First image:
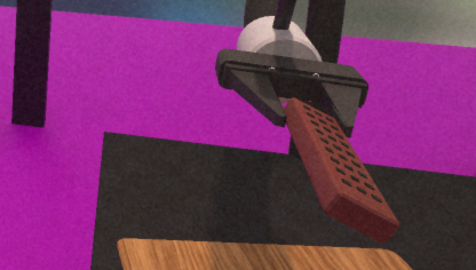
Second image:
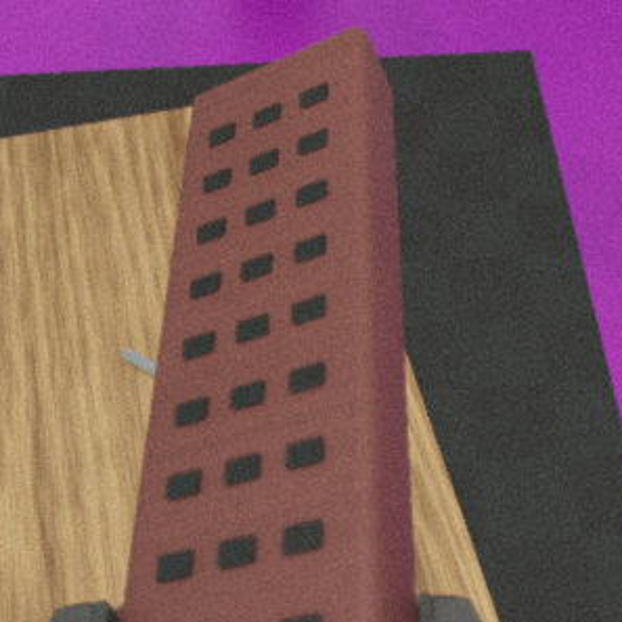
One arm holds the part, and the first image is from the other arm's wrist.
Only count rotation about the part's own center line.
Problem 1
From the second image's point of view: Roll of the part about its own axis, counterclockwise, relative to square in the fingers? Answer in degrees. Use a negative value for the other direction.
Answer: +21
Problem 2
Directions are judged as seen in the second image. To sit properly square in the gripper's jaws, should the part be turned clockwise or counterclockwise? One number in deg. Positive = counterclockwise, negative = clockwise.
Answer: -21
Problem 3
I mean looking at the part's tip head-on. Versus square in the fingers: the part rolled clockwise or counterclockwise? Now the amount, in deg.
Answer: clockwise, 21°
